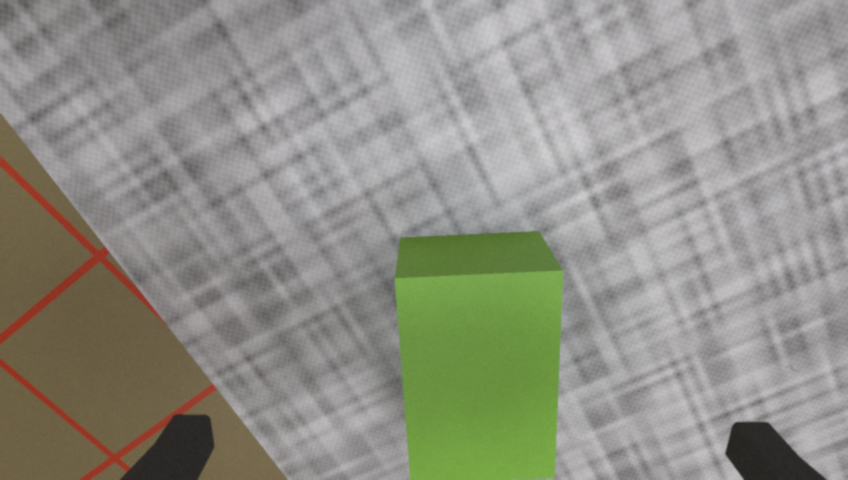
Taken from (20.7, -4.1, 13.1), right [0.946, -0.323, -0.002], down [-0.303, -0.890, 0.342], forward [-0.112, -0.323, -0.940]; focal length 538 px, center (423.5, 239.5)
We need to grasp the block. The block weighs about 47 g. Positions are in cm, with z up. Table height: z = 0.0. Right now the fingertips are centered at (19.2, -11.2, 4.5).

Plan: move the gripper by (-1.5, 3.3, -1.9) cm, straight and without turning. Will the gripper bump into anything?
No.

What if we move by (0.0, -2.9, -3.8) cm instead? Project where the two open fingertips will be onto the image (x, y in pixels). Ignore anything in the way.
(309, 418) and (670, 423)

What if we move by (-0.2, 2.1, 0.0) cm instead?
(155, 346) and (702, 353)
